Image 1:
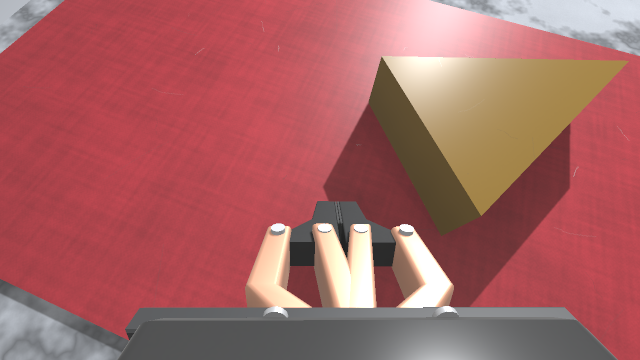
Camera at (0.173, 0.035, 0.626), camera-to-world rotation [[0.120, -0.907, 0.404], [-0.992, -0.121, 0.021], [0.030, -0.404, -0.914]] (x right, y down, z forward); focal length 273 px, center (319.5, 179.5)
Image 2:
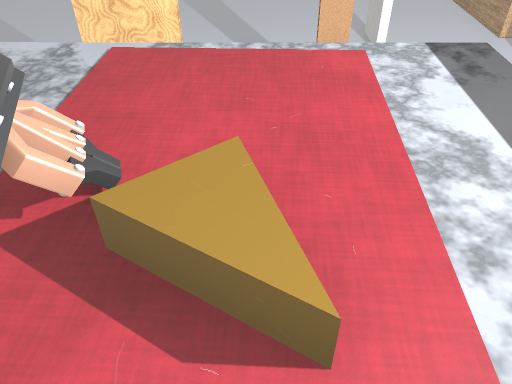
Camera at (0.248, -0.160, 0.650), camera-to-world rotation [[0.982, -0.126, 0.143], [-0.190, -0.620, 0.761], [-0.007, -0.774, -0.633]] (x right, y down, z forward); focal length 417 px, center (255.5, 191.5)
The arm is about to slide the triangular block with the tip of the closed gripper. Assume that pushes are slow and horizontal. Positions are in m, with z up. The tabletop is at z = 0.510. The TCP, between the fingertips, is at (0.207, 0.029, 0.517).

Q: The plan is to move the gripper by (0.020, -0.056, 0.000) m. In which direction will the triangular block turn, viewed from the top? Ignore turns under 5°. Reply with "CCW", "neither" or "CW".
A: CCW
